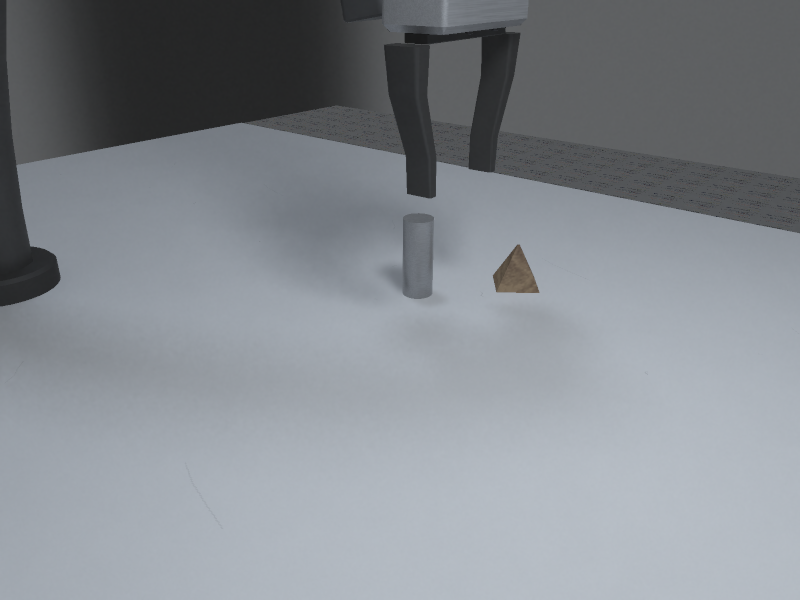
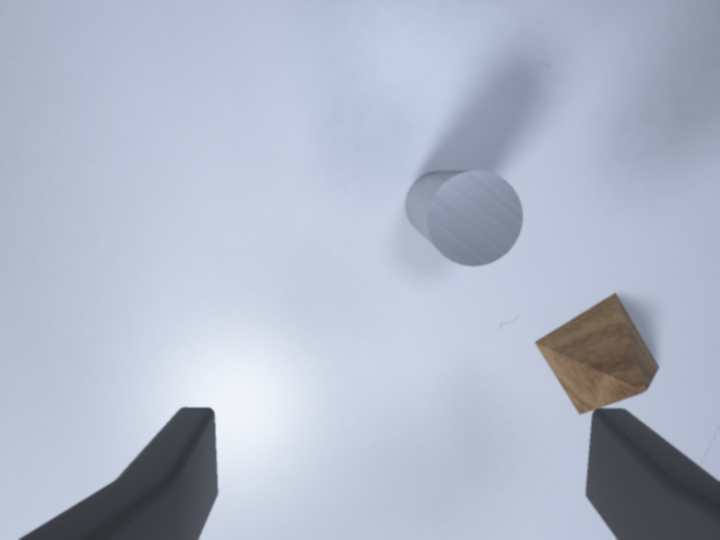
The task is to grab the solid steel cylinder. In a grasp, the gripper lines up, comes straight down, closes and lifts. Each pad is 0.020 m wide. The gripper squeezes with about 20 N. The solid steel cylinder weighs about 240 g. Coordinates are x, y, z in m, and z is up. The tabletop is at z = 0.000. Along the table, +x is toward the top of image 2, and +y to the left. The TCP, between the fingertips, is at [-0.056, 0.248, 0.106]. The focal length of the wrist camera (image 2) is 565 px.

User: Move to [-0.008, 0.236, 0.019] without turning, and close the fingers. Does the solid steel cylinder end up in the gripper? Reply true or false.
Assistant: true

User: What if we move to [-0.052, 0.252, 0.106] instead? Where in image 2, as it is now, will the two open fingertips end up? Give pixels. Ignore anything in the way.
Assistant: [196, 436] and [570, 437]

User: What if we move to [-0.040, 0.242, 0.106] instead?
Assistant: [242, 377] and [622, 379]
